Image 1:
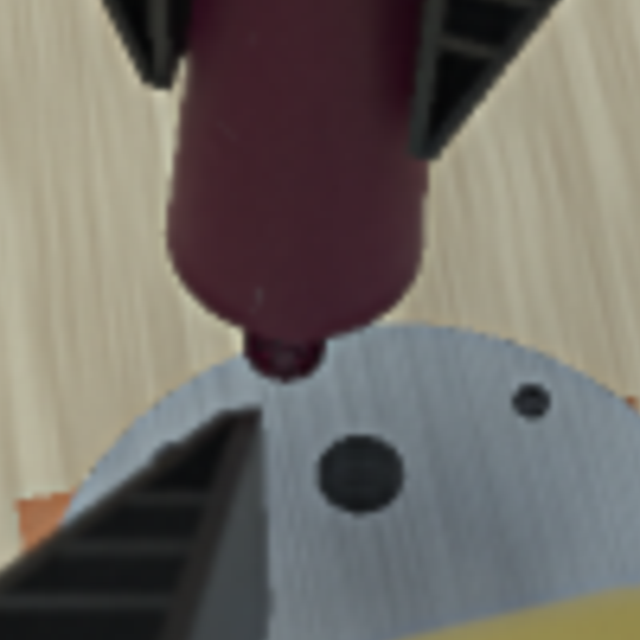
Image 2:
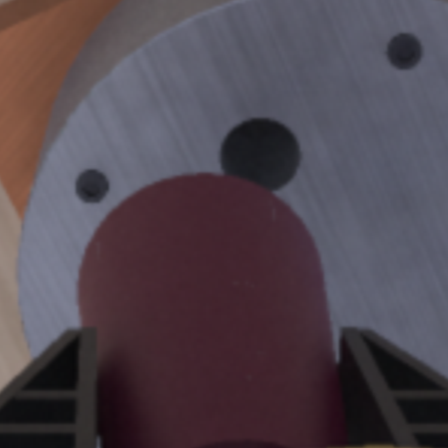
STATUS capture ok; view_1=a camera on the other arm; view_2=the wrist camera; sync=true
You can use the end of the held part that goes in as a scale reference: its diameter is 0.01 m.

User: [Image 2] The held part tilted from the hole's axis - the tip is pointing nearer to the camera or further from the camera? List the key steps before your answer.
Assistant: If it were straight, the held part would be seen about 23° from end-on
It's seen about 19° from end-on
Its back end leans 23 - 19 = 4° nearer to the camera, so its tip points further from the camera
=> further

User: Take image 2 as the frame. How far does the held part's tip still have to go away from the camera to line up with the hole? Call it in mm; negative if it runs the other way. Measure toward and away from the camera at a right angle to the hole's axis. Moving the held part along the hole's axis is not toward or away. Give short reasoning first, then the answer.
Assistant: Image 2: tip at (190, 226), hole at (260, 156)
Image 1: tip at (284, 348), hole at (360, 474)
Let g be the gap along the axis, d the offset away from image 2's camera, and s the offset to the right in image 2
s ≈ -9.4 mm
In image 2 it looks 8.0 mm out along the axis: 0.35 g + 0.93 d + 0.05 s = 8.0
In image 1 it looks 14.6 mm out along the axis: 0.44 g - 0.88 d - 0.18 s = 14.6
Solving: g = 27.1 mm, d = -1.1 mm
=> 1.1

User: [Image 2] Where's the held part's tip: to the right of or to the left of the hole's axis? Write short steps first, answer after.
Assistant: Tip at (190, 226), hole at (260, 156)
Gap along the axis ≈ 26.9 mm
Pushed straight in, it lands at (193, 151)
Its miss has a component of 66.9 px to the left
Scale that way ≈ 7.15 px/mm
Offset = 66.9 / 7.15 = 9.4 mm
=> left
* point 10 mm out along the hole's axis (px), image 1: (360, 438)
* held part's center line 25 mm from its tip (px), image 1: (296, 223)
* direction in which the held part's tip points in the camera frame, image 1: [-0.12, 0.49, 0.86]
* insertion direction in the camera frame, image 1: [-0.05, 0.44, 0.90]
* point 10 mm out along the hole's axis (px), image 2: (261, 182)
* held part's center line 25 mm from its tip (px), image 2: (201, 297)
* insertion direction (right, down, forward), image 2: [0.06, -0.48, 0.88]
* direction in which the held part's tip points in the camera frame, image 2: [0.00, -0.41, 0.91]
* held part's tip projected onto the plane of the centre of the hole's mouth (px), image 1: (290, 452)

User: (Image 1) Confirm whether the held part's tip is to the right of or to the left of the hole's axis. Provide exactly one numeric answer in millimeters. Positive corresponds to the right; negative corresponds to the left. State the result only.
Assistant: -8.8

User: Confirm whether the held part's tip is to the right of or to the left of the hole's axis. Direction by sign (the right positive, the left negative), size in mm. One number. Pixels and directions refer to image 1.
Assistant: -8.8
